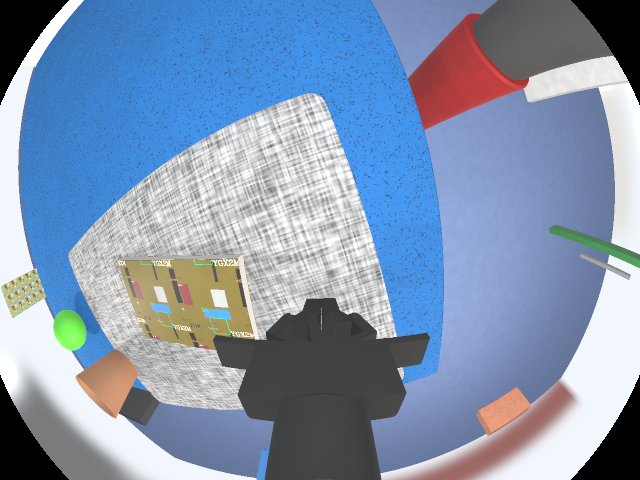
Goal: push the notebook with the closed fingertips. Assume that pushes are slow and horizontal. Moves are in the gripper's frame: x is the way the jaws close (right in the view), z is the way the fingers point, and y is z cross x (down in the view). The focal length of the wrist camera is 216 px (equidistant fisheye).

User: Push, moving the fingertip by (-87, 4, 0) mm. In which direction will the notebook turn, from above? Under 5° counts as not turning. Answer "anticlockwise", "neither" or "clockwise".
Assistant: neither

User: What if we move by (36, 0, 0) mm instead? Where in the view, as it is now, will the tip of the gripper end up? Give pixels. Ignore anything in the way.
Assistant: (366, 306)

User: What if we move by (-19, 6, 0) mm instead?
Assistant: (297, 314)

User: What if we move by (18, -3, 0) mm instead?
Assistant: (343, 304)

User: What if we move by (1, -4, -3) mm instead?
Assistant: (322, 306)

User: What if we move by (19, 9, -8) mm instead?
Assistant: (346, 322)
